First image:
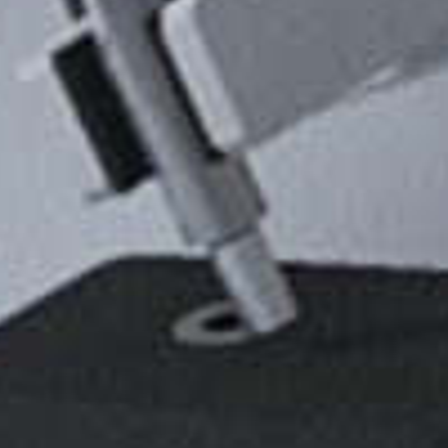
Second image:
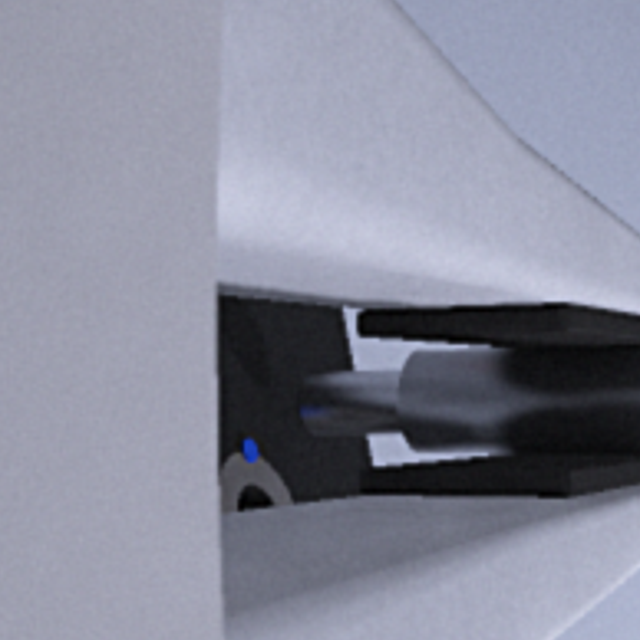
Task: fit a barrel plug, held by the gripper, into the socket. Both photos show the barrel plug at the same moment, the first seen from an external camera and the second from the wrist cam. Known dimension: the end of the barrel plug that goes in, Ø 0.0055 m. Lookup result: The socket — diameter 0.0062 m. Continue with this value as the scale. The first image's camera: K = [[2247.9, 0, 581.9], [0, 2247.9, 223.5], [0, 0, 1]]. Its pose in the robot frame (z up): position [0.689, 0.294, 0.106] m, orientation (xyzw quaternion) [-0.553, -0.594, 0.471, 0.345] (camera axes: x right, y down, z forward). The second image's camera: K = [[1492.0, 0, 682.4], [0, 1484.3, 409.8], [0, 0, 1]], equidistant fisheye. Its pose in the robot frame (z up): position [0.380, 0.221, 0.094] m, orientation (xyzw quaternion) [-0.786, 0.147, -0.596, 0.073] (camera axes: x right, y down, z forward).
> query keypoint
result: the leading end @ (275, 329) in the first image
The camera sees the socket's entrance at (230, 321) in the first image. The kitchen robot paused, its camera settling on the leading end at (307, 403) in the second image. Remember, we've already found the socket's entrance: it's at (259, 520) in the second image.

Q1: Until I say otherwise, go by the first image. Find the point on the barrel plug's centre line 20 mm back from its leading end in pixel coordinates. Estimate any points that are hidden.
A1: (189, 145)
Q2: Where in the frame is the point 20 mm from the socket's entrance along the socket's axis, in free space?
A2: (198, 136)
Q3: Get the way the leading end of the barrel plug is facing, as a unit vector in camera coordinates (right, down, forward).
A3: [0.38, 0.90, 0.23]
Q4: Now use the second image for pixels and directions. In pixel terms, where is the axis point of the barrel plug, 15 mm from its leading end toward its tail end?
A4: (464, 401)
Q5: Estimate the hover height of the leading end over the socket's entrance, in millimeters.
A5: 2.6
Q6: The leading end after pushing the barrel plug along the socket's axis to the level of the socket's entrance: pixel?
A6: (283, 411)
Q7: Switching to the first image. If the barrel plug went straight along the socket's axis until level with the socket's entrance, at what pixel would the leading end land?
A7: (279, 353)
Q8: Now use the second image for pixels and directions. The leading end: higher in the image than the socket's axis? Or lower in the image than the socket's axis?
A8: Higher
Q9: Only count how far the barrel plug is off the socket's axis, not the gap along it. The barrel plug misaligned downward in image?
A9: No
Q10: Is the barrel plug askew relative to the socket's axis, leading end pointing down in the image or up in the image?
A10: Up
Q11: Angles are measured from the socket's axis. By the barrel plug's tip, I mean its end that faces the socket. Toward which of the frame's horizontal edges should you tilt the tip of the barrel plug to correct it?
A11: Toward the bottom edge
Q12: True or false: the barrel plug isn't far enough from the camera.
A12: False
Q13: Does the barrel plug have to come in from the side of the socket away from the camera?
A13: Yes
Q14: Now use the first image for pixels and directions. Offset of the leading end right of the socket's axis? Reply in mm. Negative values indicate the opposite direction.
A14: 4.3
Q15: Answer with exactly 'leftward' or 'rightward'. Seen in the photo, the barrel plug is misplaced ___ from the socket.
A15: rightward
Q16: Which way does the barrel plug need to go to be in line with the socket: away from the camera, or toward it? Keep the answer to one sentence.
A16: It needs to go away from the camera.
